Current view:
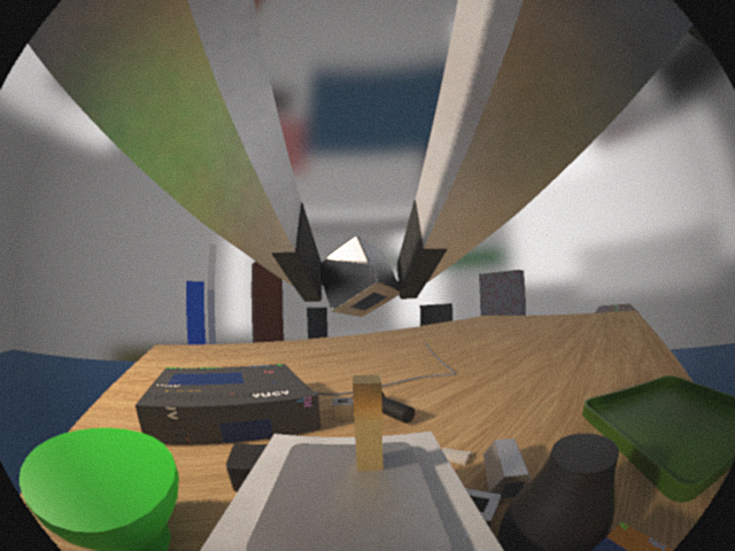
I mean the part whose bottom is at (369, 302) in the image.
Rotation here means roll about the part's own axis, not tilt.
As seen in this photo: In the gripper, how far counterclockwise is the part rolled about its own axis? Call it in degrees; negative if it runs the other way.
34
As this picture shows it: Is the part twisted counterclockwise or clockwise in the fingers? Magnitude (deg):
34° counterclockwise
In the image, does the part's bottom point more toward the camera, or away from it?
toward
